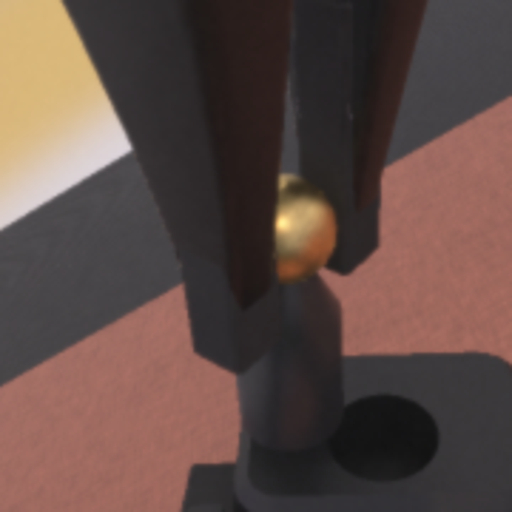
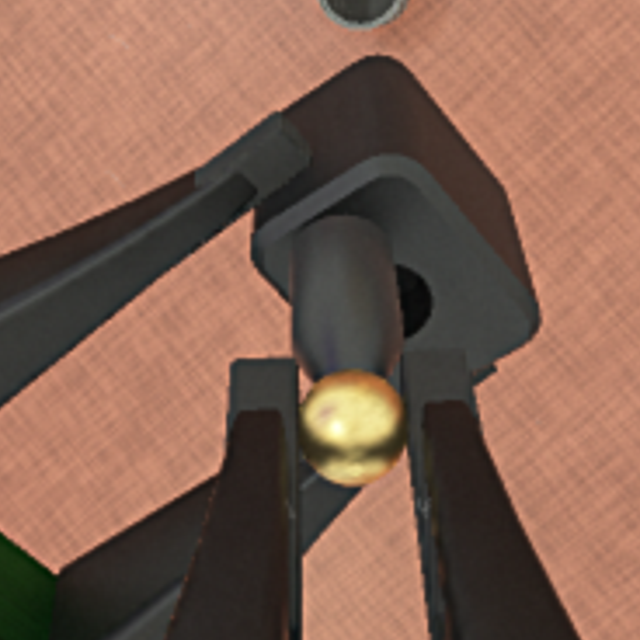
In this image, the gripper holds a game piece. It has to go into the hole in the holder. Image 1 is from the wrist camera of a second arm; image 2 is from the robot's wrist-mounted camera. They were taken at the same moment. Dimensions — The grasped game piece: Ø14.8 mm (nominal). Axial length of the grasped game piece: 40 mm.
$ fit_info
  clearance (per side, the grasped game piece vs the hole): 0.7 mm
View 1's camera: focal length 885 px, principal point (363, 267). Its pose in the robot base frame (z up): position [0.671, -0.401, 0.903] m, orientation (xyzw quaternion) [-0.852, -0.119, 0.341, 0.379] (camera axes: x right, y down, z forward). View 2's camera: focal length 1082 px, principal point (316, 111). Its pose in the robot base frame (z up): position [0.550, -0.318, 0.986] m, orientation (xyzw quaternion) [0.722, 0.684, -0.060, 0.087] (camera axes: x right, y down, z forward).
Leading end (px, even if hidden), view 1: (291, 412)
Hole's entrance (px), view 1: (383, 435)
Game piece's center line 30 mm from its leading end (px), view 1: (282, 248)
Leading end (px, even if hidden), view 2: (341, 254)
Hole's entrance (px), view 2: (380, 304)
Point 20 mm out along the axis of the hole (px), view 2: (388, 397)
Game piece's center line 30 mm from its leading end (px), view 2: (351, 407)
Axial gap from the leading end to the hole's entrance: 3 mm
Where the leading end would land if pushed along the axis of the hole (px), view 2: (341, 241)
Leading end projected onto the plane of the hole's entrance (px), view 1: (293, 426)
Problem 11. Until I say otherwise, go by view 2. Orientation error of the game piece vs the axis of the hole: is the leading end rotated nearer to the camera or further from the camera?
Nearer
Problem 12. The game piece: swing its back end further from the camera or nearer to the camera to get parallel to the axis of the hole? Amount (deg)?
Nearer, 2°
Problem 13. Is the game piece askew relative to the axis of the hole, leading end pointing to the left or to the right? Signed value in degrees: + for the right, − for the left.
-1
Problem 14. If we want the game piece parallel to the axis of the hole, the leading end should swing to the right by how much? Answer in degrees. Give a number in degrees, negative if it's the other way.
1
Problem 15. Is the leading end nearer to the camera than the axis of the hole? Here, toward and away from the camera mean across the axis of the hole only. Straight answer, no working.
Yes
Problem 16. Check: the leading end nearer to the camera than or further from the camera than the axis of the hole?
Nearer
